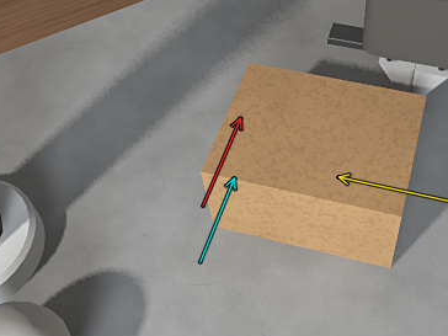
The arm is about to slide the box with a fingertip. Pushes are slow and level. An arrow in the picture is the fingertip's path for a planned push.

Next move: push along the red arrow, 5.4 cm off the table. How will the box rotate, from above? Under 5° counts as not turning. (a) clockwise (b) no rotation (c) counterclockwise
a
